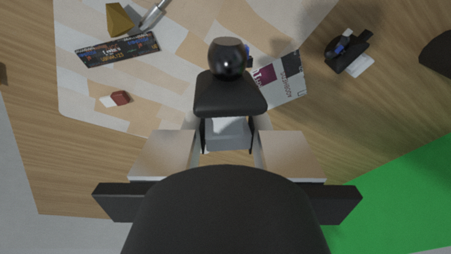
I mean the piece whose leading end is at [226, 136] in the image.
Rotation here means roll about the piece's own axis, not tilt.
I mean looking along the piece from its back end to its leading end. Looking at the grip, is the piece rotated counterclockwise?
Yes

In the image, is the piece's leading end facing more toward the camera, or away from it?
Away
